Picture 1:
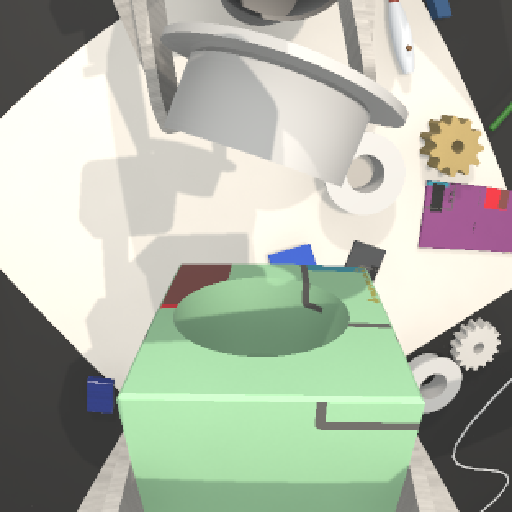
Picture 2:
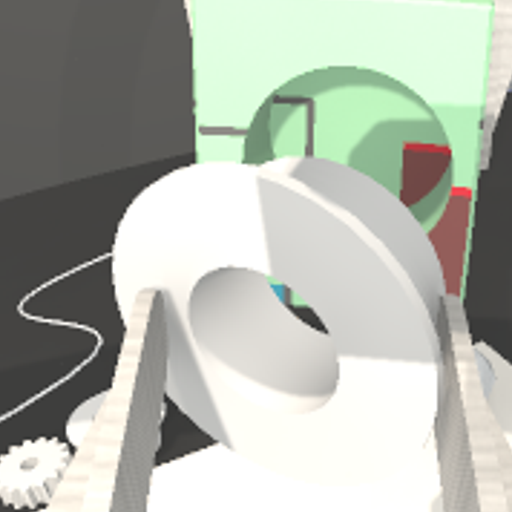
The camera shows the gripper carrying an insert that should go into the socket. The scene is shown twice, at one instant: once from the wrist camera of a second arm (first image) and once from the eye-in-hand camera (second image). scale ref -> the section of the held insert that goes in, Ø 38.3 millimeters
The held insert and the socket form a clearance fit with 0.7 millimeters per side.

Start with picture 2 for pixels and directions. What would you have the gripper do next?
Swing the insert's tail end 16° to the right and 13° toward the viewer, pivoting on its leading end. Shift the insert 3.0 mm to the left and 3.2 mm toward the viewer. Then push it straight in.
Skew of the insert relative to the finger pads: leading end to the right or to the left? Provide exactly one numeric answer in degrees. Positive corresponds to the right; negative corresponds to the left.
29
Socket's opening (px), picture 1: [261, 310]
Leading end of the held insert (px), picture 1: [253, 154]
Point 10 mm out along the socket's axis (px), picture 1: [261, 269]
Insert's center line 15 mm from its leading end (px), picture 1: [279, 88]
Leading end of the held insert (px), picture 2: [327, 272]
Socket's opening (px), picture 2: [346, 169]
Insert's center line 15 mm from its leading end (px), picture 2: [276, 327]
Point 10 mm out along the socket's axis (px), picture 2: [338, 188]
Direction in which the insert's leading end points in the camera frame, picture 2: [0.48, -0.57, 0.66]
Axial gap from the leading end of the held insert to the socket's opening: 34.4 mm
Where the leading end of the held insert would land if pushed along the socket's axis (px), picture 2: [356, 189]
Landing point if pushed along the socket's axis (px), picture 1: [253, 303]
